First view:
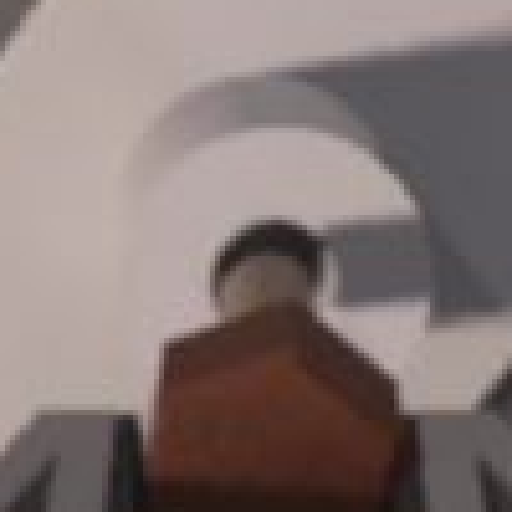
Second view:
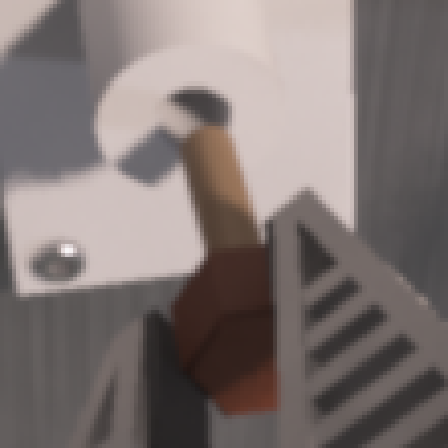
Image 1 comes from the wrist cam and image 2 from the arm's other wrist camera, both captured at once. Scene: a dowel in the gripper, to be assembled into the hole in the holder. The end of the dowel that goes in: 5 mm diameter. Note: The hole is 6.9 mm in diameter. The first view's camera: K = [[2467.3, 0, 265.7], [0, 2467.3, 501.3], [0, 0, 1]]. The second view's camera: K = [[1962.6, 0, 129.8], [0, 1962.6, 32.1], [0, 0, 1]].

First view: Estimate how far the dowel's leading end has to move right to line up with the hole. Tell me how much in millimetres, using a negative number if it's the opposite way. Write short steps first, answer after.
Leading end at (268, 298), hole at (277, 283)
Gap along the axis ≈ 4.6 mm
Pushed straight in, it lands at (262, 278)
Its miss has a component of 15.1 px left
Scale that way ≈ 17.82 px/mm
Offset = 15.1 / 17.82 = 0.8 mm
Final answer: 0.8
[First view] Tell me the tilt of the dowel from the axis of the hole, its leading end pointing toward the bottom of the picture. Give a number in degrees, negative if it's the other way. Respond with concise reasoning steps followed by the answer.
Leading end at (268, 298)
20 mm back along its center line: (269, 421)
If it were straight, that would be at (300, 402)
The difference has a component of 18.9 px toward the bottom of the picture
At about 20.58 px/mm, that's 18.9 / 20.58 = 0.9 mm
Its rear end leans asin(0.9 / 20) = 3° that way, so its leading end points toward the top of the picture
Final answer: -3
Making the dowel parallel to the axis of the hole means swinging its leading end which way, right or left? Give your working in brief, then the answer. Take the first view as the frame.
Leading end at (268, 298)
20 mm back along its center line: (269, 421)
If it were straight, that would be at (300, 402)
The difference has a component of 31.2 px left
At about 21.41 px/mm, that's 31.2 / 21.41 = 1.5 mm
Its rear end leans asin(1.5 / 20) = 4° that way, so its leading end points right
Final answer: left
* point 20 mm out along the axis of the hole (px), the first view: (309, 381)
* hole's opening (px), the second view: (191, 119)
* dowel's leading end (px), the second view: (207, 148)
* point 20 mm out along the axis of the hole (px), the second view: (221, 274)
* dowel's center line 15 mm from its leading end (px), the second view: (235, 255)
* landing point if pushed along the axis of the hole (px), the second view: (200, 115)
